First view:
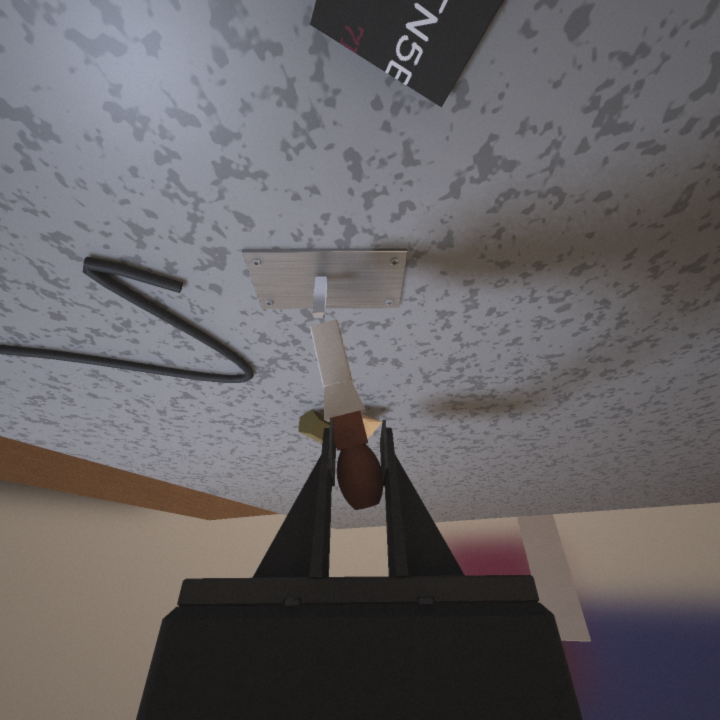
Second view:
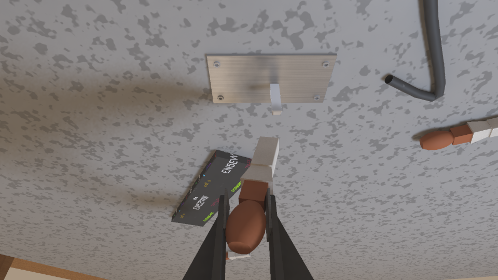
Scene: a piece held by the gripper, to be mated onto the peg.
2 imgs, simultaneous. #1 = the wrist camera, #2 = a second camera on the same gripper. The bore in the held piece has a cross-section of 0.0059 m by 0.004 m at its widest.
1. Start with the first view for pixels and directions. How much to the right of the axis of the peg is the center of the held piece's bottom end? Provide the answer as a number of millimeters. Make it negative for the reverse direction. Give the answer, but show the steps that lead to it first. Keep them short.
Leading end at (325,326), peg at (318,316)
Gap along the axis ≈ 14.1 mm
Pushed straight on, it lands at (326,300)
Its miss has a component of 7.2 px right
Scale that way ≈ 2.3 px/mm
Offset = 7.2 / 2.3 = 3.1 mm
So: 3.1

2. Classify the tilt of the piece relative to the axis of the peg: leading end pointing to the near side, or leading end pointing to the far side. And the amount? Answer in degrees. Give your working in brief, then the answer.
If it were straight, the piece would be seen about 51° from end-on
It's seen about 67° from end-on
Its rear end leans 67 - 51 = 16° to the far side, so its leading end points to the near side
So: near side, 16°

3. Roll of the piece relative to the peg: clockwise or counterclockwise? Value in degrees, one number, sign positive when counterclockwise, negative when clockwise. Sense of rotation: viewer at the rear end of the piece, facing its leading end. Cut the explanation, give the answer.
5

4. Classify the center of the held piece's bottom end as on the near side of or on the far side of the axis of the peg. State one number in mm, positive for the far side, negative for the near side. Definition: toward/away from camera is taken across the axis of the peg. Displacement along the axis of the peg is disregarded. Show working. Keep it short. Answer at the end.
The first view: leading end at (325,326), peg at (318,316)
The second view: leading end at (269,143), peg at (276,113)
Let g be the gap along the axis, d the offset away from the first view's camera, and s the offset to the right in the first view
s ≈ 3.1 mm
In the first view it looks 3.8 mm out along the axis: 0.76 g + 0.65 d - 0.01 s = 3.8
In the second view it looks 16.6 mm out along the axis: 0.74 g - 0.65 d - 0.19 s = 16.6
Solving: g = 14.0 mm, d = -10.5 mm
So: -10.5

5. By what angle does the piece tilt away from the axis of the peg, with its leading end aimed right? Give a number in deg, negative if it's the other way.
-15
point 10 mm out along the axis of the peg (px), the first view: (317,333)
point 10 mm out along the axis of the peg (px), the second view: (278,126)
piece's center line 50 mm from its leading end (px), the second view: (250,209)
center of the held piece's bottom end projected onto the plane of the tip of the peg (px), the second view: (268,124)

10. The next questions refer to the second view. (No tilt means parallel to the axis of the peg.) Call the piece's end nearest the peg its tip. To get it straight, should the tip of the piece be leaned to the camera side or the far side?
Lean it 19° to the camera side.

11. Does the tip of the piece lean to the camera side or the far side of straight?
It leans to the far side, by 19°.

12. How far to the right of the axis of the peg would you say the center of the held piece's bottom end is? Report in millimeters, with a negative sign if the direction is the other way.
-5.7

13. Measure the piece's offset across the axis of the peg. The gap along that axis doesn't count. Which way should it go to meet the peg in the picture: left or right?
Right
